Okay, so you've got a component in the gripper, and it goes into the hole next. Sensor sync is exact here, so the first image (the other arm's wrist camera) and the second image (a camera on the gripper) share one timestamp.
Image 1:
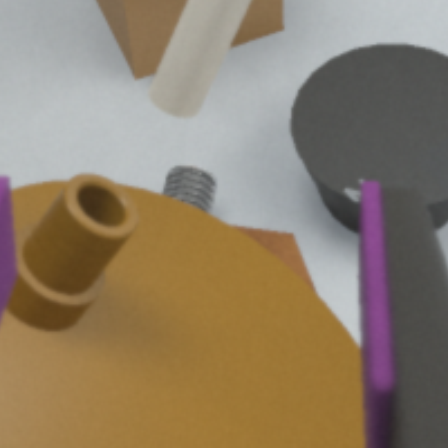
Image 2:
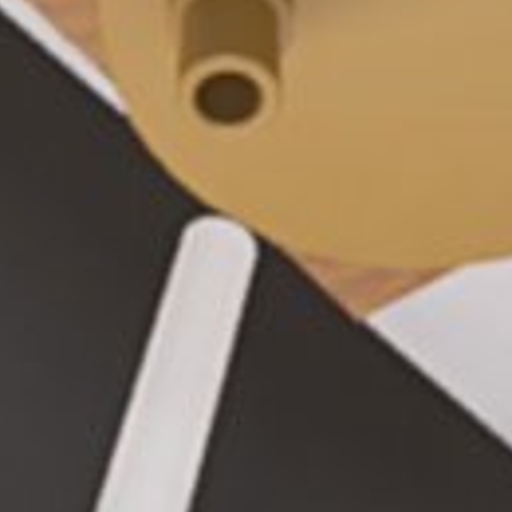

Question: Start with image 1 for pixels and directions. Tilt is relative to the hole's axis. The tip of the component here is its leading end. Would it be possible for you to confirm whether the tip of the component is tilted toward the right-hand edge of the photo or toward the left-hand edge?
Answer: It is tilted toward the right-hand edge.
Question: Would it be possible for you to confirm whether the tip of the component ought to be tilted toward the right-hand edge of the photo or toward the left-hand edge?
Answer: It ought to be tilted toward the left-hand edge.
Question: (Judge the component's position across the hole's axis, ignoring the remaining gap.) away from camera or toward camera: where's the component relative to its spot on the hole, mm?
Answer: toward camera, 1.5 mm
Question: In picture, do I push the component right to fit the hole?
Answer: Yes
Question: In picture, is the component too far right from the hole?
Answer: No
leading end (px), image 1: [174, 100]
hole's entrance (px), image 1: [103, 203]
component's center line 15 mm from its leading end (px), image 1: [206, 28]
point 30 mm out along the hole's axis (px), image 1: [189, 88]
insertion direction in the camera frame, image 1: [-0.55, 0.70, 0.46]
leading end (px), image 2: [219, 245]
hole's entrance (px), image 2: [228, 100]
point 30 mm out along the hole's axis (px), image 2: [226, 252]
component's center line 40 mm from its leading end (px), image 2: [148, 488]
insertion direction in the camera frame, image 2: [0.00, -0.77, 0.64]
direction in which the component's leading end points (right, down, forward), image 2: [0.18, -0.74, 0.65]
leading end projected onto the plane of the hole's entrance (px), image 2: [222, 108]
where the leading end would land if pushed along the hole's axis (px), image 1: [96, 205]
